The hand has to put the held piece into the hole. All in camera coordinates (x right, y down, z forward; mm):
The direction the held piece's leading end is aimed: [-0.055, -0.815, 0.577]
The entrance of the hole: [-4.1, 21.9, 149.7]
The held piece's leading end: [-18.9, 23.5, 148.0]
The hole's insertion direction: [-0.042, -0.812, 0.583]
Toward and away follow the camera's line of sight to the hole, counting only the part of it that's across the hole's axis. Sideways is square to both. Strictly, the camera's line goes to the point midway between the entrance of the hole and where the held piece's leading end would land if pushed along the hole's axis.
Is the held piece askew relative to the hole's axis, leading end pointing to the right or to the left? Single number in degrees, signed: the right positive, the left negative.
-1

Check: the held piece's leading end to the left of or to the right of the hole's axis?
left

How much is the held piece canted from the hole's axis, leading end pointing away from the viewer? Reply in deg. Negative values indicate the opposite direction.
0
